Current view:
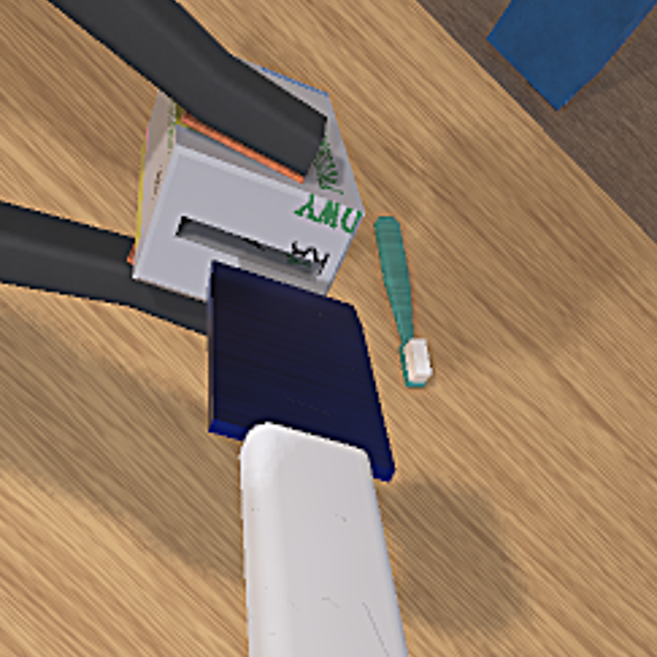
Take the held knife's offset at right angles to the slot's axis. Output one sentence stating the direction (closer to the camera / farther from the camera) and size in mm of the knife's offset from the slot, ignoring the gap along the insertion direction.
The knife is 4 mm closer to the camera.

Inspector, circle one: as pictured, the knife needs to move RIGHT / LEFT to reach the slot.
Left
